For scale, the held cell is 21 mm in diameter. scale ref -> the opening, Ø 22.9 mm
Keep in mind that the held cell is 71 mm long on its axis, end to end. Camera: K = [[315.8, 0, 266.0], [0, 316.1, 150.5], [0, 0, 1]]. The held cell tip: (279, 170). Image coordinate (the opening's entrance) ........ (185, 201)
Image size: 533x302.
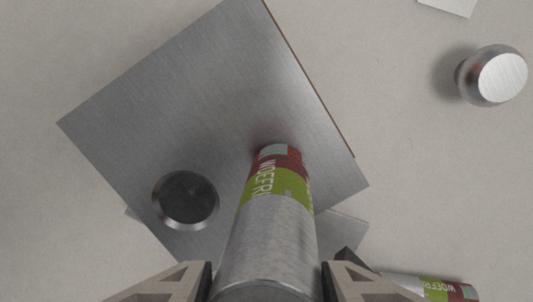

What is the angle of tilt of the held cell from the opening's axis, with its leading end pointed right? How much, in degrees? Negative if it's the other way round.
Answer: 4.3
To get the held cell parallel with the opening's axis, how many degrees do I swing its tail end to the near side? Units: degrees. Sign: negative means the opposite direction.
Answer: 1.1
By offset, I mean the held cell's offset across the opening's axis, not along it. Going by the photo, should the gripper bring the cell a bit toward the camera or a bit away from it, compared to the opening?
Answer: A bit away from the camera, 23.0 mm.
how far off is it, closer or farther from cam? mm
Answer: closer, 23.0 mm
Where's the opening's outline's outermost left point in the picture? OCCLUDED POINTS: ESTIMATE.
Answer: (156, 195)
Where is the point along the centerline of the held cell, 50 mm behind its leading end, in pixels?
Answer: (271, 255)
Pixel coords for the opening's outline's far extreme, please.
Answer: (180, 226)
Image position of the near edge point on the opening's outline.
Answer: (190, 176)
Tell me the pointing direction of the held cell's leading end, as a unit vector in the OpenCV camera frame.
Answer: [0.08, -0.32, 0.94]
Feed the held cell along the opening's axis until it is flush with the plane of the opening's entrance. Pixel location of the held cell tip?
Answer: (279, 168)
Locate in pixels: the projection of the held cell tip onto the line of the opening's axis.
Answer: (184, 204)
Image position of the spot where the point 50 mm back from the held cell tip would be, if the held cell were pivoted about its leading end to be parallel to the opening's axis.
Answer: (288, 255)
